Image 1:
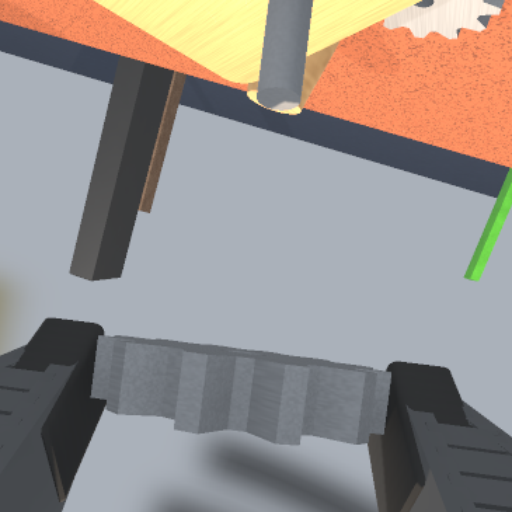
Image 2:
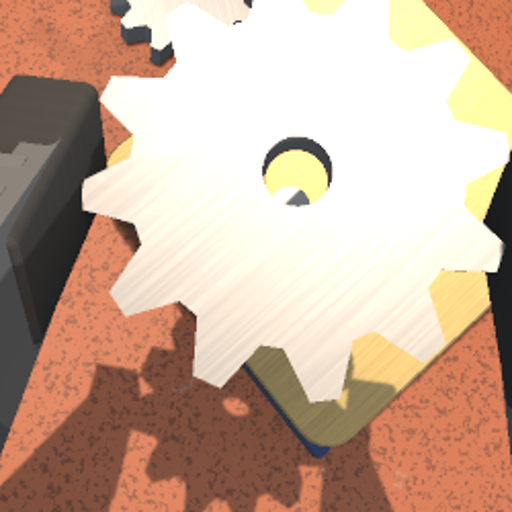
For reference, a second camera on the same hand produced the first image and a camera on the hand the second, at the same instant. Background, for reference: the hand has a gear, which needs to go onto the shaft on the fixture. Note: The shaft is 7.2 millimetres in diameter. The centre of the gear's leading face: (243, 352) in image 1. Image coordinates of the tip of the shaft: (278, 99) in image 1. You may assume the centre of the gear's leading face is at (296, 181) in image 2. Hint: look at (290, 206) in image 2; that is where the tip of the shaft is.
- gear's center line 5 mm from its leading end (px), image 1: (239, 383)
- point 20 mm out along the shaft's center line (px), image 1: (263, 222)
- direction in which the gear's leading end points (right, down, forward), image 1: [0.12, -0.99, 0.00]
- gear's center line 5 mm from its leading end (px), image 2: (296, 175)
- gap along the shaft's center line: 41.2 mm
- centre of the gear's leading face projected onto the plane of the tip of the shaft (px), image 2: (292, 210)
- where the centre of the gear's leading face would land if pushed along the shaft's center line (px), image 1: (275, 97)
